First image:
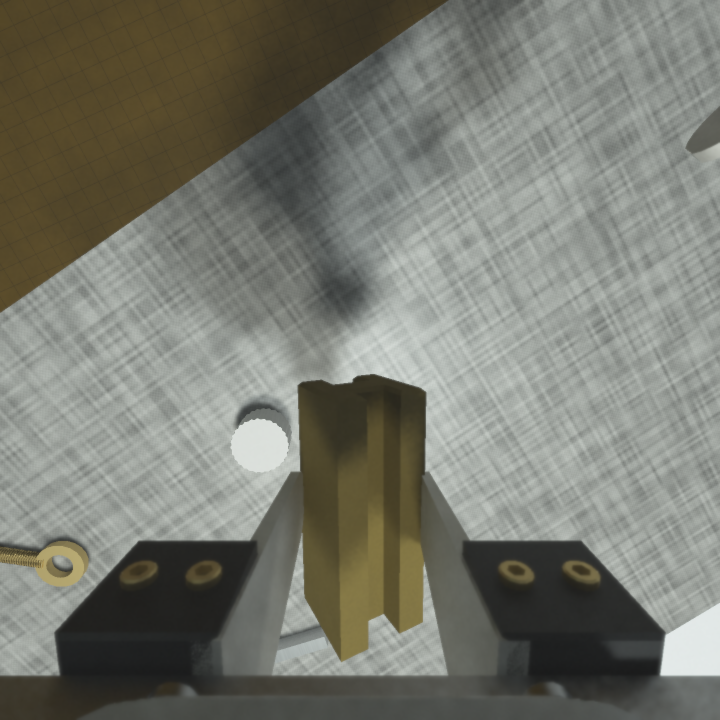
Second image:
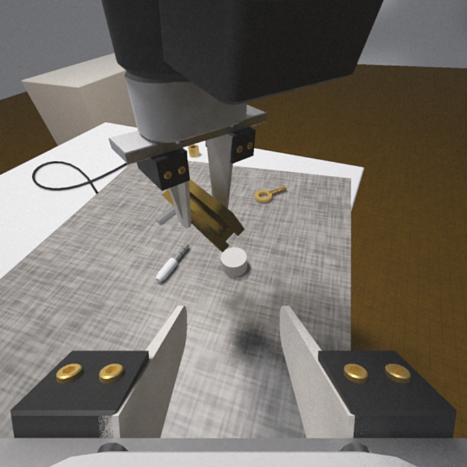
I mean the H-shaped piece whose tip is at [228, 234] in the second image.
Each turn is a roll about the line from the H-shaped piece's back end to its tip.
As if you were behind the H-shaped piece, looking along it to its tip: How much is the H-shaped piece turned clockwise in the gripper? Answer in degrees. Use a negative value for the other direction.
29
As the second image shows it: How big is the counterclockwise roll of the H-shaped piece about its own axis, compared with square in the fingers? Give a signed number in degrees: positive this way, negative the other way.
29
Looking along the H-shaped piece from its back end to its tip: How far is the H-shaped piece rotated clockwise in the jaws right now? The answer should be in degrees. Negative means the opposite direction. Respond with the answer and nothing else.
29
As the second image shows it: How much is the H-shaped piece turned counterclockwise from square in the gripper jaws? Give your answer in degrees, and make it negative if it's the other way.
29
